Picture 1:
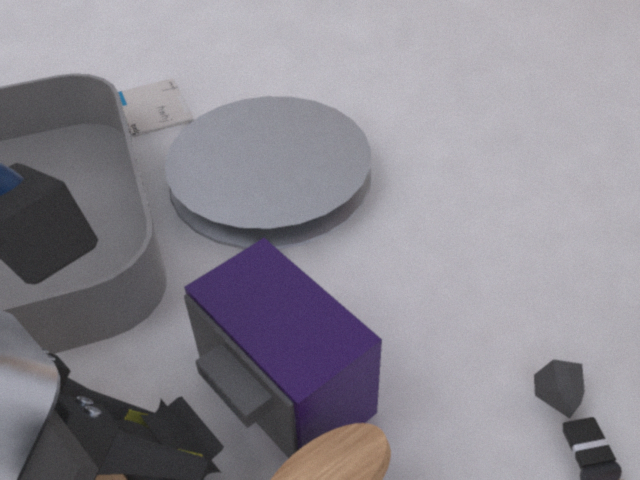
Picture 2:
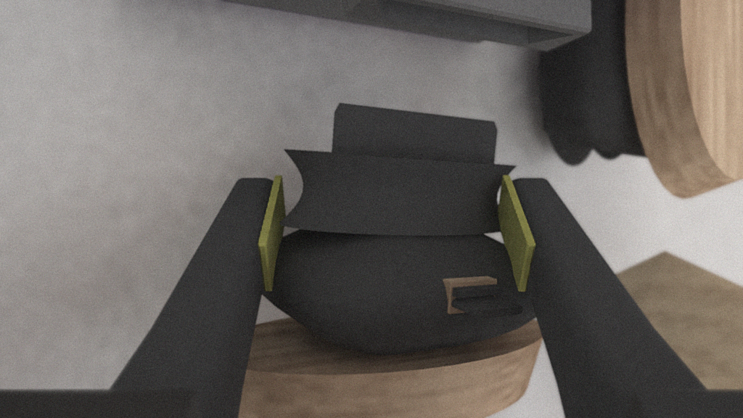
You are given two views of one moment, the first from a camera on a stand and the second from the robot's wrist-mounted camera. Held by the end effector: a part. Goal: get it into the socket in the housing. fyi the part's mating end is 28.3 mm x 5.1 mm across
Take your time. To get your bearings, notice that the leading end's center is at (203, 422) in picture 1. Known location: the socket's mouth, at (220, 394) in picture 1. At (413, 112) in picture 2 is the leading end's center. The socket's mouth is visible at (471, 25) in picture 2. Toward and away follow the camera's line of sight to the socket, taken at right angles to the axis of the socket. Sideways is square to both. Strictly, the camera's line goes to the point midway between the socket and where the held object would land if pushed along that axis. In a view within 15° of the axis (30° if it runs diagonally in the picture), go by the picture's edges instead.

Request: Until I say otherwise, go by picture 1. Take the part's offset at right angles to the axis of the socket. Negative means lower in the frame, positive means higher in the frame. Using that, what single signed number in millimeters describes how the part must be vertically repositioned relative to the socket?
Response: +5.1 mm
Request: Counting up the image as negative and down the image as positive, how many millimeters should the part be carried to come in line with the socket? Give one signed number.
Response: -5.1 mm
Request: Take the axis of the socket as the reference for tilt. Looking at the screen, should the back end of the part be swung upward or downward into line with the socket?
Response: upward
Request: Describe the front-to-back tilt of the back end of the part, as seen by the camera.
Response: Leaning away from the camera
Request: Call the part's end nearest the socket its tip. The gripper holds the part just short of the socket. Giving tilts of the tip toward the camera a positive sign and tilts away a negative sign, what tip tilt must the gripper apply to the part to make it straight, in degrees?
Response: -9°
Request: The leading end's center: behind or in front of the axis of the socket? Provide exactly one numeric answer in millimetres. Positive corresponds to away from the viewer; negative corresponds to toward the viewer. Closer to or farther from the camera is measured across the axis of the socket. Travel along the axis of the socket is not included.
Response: 11.7
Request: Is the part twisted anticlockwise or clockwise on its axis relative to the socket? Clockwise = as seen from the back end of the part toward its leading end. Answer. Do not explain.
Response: clockwise
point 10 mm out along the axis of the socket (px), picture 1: (198, 409)
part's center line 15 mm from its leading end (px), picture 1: (172, 449)
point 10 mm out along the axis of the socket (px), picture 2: (472, 103)
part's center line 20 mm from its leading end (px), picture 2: (402, 250)
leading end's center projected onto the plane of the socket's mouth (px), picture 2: (412, 53)
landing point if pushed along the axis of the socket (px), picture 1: (222, 409)
